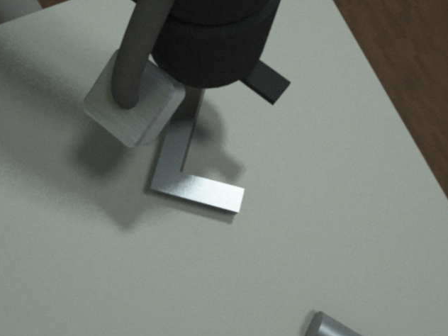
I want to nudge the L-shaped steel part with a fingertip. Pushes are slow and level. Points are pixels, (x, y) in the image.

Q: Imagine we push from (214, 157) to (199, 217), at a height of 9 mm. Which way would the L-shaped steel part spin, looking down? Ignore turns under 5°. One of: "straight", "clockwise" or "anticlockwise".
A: clockwise
